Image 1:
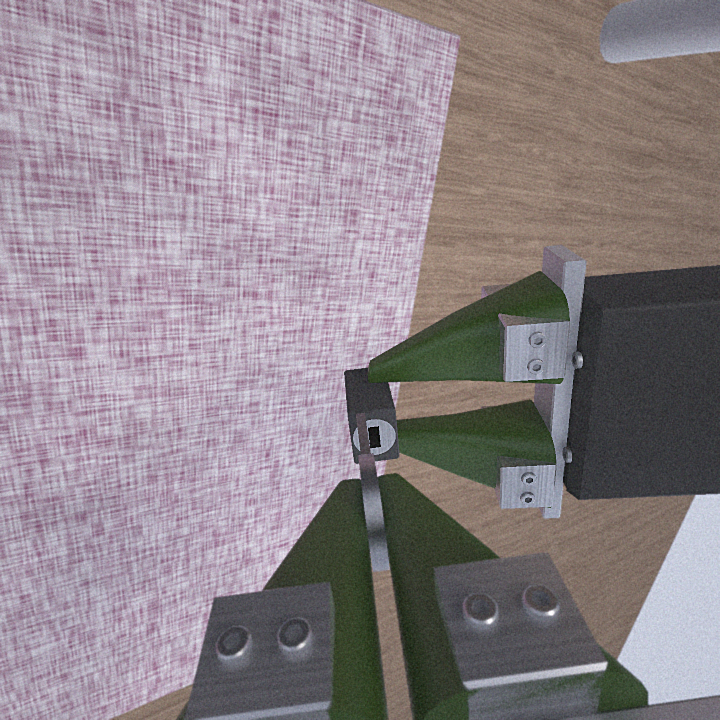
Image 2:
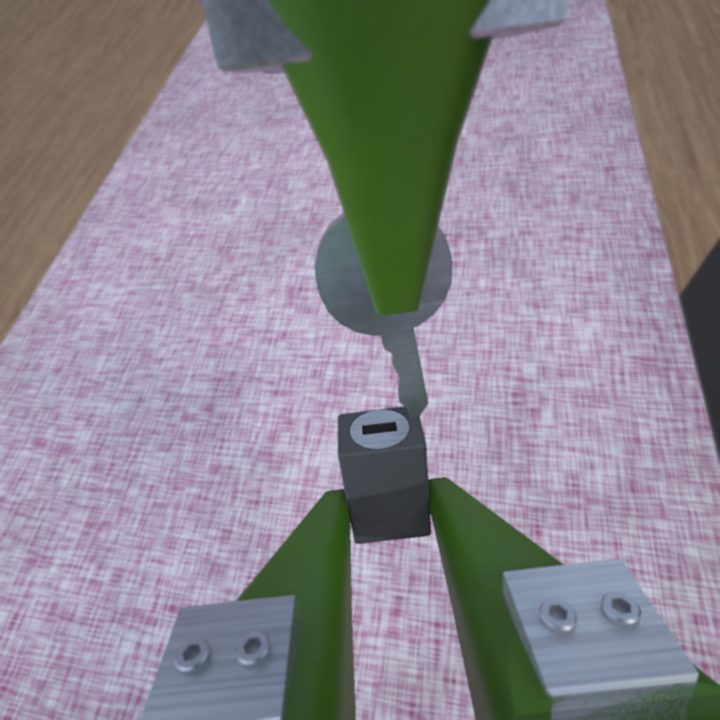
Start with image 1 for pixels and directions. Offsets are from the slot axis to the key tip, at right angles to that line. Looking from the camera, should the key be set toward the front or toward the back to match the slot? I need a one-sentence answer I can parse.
It should be set toward the back.
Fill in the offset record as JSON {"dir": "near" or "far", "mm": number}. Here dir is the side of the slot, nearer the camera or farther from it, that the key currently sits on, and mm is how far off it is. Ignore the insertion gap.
{"dir": "near", "mm": 8.3}
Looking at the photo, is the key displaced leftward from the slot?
Yes
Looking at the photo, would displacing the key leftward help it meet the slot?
No
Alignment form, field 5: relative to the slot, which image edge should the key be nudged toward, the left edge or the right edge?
Right edge
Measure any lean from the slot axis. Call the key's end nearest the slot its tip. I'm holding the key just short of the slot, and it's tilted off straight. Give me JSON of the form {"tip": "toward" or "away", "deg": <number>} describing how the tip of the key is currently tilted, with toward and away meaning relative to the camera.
{"tip": "toward", "deg": 7}
